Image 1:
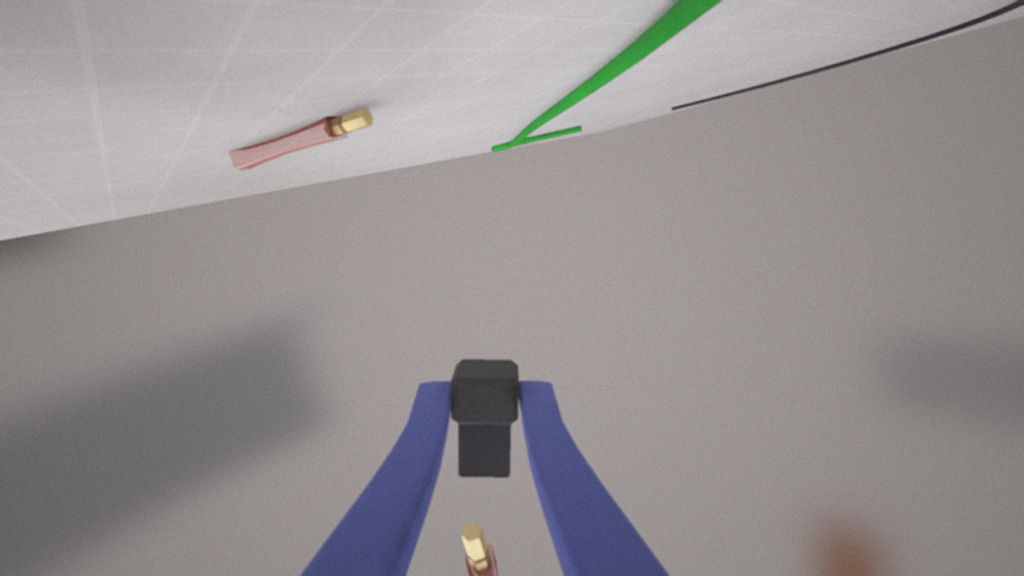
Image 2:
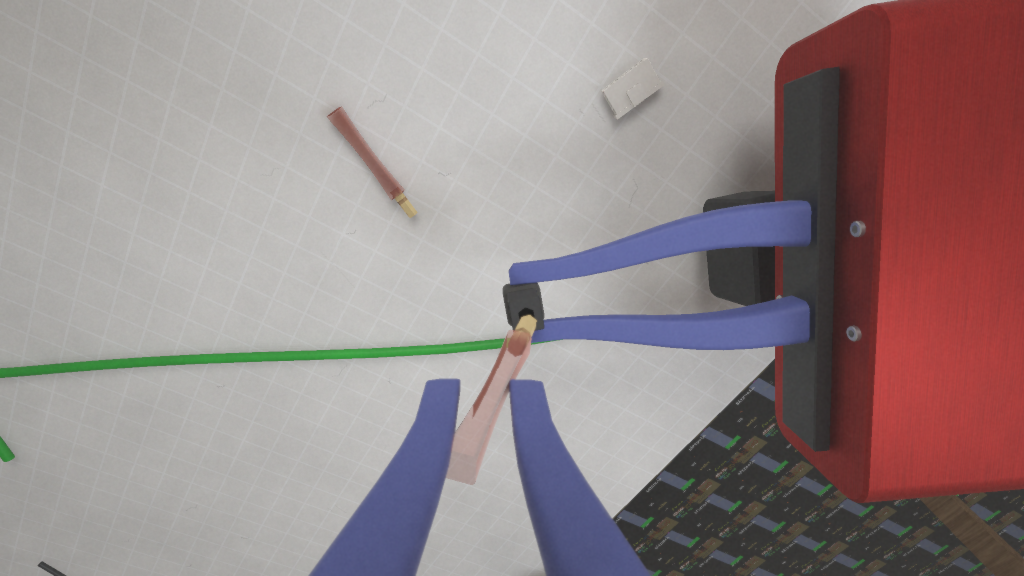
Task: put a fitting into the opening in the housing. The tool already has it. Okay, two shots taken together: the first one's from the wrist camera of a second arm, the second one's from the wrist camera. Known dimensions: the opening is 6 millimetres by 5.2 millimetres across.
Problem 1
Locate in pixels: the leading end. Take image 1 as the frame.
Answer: (471, 531)
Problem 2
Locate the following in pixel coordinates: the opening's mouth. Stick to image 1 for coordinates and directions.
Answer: (485, 464)
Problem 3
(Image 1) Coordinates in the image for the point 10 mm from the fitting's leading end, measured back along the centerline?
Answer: (479, 554)
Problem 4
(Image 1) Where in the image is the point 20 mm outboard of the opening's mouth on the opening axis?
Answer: (484, 538)
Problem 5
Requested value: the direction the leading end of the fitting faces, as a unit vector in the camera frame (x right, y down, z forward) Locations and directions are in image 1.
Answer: [-0.14, -0.85, -0.50]
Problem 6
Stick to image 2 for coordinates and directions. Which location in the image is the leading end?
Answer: (528, 322)
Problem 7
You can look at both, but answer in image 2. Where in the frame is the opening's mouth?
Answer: (526, 315)
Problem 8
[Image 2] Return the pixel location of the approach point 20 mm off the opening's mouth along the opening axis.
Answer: (531, 333)
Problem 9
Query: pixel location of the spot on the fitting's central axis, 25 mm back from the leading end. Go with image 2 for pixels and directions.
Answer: (506, 368)
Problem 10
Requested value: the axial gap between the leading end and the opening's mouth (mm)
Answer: 18.1
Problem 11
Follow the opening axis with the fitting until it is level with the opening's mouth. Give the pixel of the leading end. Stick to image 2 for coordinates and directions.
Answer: (524, 306)
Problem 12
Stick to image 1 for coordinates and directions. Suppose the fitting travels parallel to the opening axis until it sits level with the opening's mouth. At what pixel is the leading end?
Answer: (471, 464)
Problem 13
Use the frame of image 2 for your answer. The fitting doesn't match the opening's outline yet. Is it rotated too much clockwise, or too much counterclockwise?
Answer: It's rotated too much clockwise.
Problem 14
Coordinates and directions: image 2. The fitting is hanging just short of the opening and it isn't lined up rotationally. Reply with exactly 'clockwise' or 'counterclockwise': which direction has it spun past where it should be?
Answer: clockwise
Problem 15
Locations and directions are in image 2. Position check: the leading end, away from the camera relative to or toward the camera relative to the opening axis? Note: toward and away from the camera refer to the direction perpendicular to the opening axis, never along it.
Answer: toward
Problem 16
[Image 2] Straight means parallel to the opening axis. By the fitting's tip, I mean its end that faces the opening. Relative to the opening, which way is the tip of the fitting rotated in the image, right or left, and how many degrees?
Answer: Right, 20 degrees
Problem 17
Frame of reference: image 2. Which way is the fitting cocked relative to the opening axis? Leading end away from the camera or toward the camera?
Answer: toward
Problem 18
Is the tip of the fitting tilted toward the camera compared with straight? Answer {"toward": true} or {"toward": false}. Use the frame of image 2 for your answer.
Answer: {"toward": true}
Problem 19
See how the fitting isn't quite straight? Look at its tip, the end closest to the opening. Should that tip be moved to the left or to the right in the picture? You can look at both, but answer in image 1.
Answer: Right
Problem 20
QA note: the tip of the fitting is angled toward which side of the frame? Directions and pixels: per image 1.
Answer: Left
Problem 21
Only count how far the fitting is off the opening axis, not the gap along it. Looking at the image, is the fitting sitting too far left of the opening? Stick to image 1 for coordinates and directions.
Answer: Yes
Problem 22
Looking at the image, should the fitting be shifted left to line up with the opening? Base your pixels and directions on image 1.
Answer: No
